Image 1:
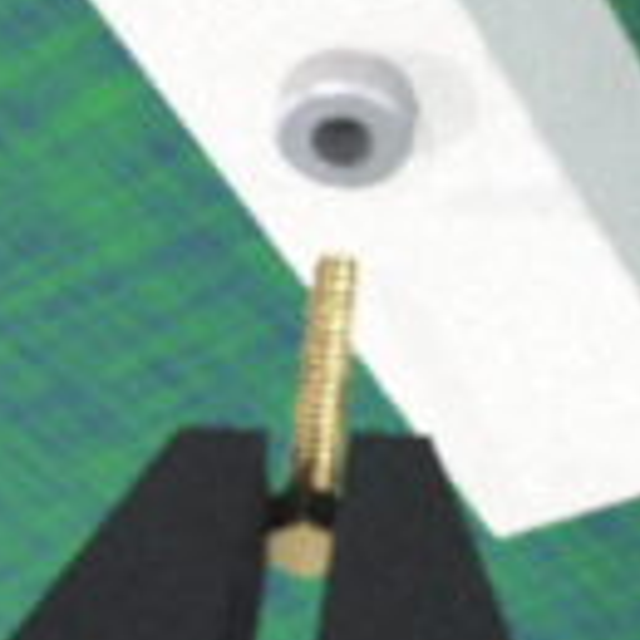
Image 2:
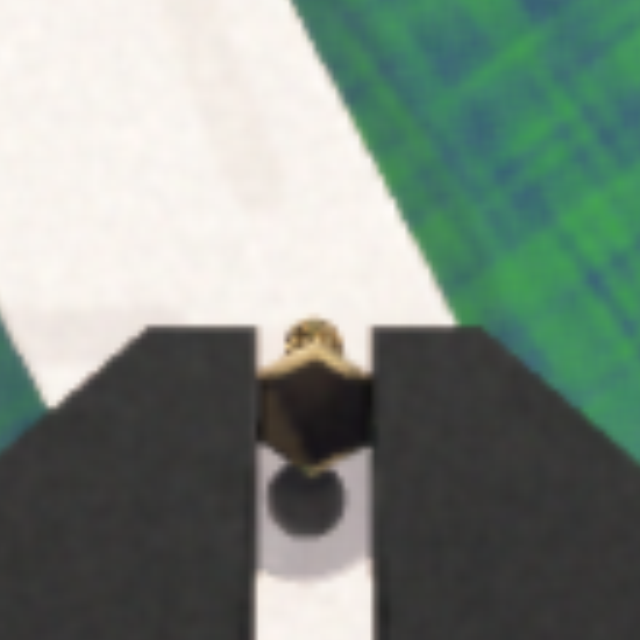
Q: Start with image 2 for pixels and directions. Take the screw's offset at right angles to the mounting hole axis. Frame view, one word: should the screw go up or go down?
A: down
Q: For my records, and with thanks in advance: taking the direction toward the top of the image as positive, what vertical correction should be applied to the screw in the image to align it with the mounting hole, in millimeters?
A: -7.9 mm
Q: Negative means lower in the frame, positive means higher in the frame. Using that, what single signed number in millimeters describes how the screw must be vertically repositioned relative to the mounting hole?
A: -7.9 mm
